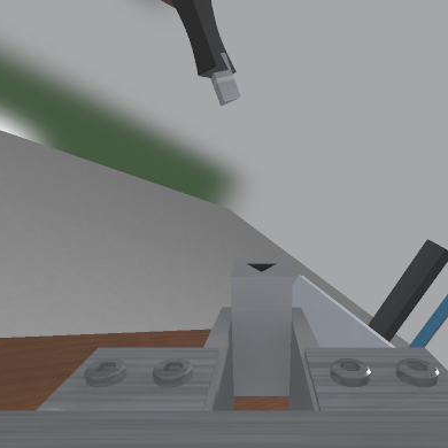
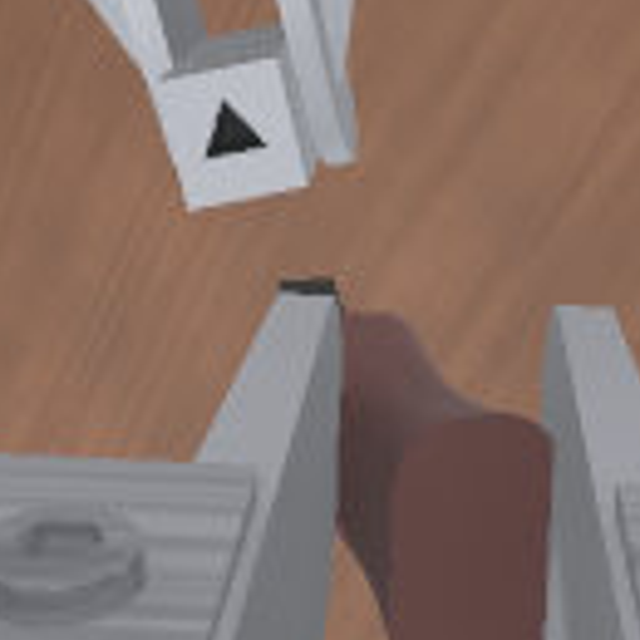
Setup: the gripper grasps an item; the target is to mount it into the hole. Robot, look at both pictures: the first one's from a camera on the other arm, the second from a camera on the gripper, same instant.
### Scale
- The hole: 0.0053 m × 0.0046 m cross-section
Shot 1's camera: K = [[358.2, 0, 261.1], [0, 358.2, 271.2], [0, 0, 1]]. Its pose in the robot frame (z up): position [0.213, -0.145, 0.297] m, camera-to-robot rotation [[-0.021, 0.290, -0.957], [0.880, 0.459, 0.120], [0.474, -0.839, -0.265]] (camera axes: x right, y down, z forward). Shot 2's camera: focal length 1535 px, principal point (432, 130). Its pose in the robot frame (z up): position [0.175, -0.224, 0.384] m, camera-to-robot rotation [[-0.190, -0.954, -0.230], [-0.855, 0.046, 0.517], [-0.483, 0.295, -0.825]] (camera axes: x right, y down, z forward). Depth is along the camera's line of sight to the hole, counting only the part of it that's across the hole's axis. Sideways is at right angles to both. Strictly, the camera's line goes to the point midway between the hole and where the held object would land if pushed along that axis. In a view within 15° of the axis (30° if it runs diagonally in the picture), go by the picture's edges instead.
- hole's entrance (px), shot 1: (261, 266)
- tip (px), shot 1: (228, 101)
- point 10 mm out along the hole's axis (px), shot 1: (261, 215)
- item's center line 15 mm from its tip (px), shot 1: (197, 16)
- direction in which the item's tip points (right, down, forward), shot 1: [0.35, 0.88, 0.32]
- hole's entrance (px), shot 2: (231, 134)
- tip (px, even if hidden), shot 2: (287, 345)
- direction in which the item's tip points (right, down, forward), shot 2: [-0.31, -0.11, 0.94]
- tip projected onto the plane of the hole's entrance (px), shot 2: (326, 228)
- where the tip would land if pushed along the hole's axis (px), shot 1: (232, 252)
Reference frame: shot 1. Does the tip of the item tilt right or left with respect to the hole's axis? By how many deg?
right, 20 deg
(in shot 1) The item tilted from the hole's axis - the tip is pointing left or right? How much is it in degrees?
right, 20 deg
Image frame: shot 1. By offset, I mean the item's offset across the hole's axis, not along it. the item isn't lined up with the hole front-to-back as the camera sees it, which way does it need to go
forward, toward the camera
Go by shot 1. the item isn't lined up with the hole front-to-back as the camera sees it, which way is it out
back, away from the camera
